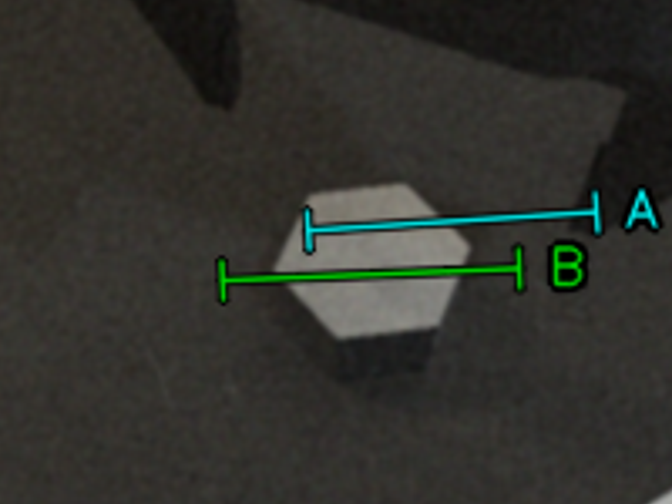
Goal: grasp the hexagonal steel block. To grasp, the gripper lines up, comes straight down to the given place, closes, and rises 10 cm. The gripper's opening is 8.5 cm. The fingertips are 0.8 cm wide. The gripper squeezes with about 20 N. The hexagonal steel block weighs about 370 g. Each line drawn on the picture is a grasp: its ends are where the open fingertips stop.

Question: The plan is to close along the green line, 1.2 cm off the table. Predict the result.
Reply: It's held firmly, and lifts cleanly.
